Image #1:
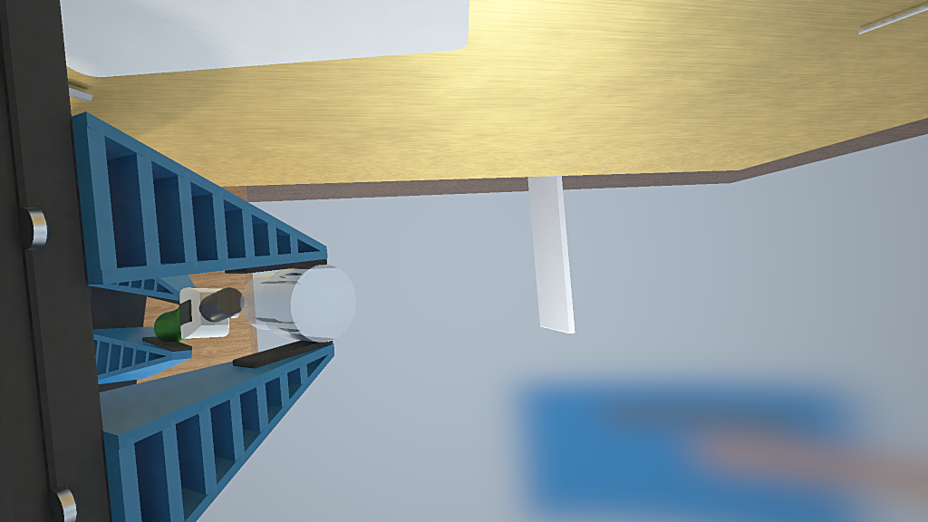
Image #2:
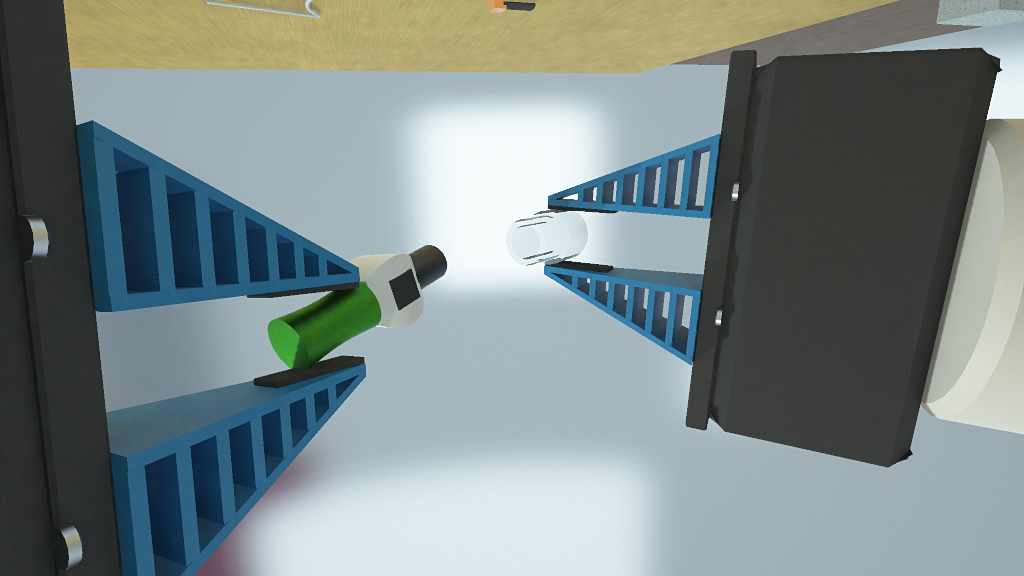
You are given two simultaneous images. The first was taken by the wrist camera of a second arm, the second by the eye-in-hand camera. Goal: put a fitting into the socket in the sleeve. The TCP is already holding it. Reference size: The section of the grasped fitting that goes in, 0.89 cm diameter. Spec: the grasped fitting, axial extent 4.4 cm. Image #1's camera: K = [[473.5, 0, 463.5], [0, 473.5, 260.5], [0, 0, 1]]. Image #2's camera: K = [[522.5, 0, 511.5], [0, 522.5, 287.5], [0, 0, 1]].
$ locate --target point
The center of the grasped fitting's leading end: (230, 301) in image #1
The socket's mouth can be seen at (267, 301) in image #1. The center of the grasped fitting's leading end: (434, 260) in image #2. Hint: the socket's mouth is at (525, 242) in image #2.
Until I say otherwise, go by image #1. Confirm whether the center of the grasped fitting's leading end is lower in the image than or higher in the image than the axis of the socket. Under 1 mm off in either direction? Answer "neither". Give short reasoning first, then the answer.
Tip at (230, 301), socket at (267, 301)
Gap along the axis ≈ 32.6 mm
Pushed straight in, it lands at (290, 303)
Its miss has a component of 0.9 px down in the image
Scale that way ≈ 3.93 px/mm
Offset = 0.9 / 3.93 = 0.2 mm
So: neither

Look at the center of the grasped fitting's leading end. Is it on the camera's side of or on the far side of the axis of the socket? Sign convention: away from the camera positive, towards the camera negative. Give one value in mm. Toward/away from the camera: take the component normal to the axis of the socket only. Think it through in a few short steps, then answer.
Image #1: tip at (230, 301), socket at (267, 301)
Image #2: tip at (434, 260), socket at (525, 242)
Let g be the gap along the axis, d the offset away from image #1's camera, and s the offset downward in image #1
s ≈ 0.2 mm
In image #1 it looks 10.4 mm out along the axis: 0.49 g - 0.87 d = 10.4
In image #2 it looks 23.4 mm out along the axis: 0.56 g + 0.82 d + 0.1 s = 23.4
Solving: g = 32.5 mm, d = 6.3 mm
So: 6.3

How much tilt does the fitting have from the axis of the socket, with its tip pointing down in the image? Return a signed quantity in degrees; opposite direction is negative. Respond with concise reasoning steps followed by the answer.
Tip at (230, 301)
30 mm back along its center line: (188, 320)
If it were straight, that would be at (189, 299)
The difference has a component of 20.4 px down in the image
At about 2.95 px/mm, that's 20.4 / 2.95 = 6.9 mm
Its back end leans asin(6.9 / 30) = 13° that way, so its tip points up in the image
So: -13
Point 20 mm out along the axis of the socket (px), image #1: (229, 300)
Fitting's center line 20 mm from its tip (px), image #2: (377, 294)
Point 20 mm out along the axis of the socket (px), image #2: (484, 251)
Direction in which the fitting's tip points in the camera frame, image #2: [0.52, -0.41, 0.75]
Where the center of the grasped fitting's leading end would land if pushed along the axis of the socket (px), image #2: (508, 244)

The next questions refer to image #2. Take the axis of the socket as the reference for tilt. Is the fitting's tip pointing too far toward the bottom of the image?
No

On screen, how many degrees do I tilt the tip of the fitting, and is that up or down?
13°, down
